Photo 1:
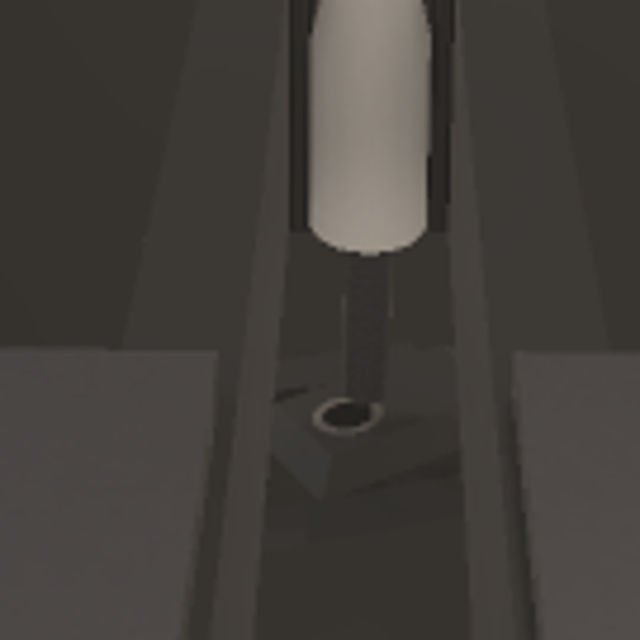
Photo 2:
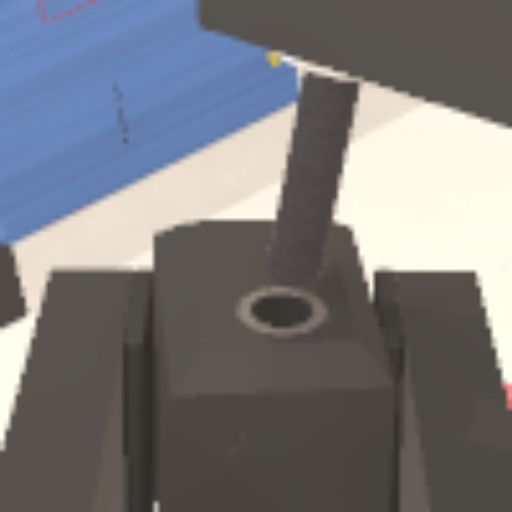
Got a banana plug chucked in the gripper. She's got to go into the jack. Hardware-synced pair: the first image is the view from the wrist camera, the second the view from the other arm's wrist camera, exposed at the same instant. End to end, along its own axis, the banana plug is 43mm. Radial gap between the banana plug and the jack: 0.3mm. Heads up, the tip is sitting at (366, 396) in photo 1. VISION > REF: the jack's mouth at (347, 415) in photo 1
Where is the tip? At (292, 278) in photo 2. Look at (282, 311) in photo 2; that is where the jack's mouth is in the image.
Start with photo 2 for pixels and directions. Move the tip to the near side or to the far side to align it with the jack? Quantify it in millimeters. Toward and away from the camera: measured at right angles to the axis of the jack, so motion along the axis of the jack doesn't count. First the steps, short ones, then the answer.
Photo 2: tip at (292, 278), jack at (282, 311)
Photo 1: tip at (366, 396), jack at (347, 415)
Let g be the gap along the axis, d the offset away from photo 2's camera, and s the offset to the right in photo 2
s ≈ 0.6 mm
In photo 2 it looks 2.3 mm out along the axis: 0.85 g + 0.52 d = 2.3
In photo 1 it looks 1.8 mm across the axis (right is positive): 0.95 d + 0.31 s = 1.8
Solving: g = 1.7 mm, d = 1.7 mm
Final answer: 1.7 mm to the near side
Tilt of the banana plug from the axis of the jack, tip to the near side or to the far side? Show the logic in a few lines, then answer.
If it were straight, the banana plug would be seen about 59° from end-on
It's seen about 62° from end-on
Its tail end leans 62 - 59 = 3° to the far side, so its tip points to the near side
Final answer: near side
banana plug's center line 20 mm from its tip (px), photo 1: (368, 200)
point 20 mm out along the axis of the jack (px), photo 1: (329, 209)
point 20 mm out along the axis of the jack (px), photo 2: (290, 56)
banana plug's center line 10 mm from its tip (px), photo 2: (317, 154)
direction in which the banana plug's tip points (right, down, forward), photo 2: [-0.19, 0.89, 0.43]
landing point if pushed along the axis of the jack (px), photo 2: (291, 299)
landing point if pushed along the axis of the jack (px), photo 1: (367, 413)
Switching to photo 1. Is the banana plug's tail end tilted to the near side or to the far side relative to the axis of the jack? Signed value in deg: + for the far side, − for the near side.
-7
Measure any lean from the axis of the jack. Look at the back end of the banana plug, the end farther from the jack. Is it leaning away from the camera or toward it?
Toward it
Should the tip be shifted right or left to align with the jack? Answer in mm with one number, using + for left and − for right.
1.8
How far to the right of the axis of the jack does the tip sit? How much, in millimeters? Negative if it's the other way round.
1.8
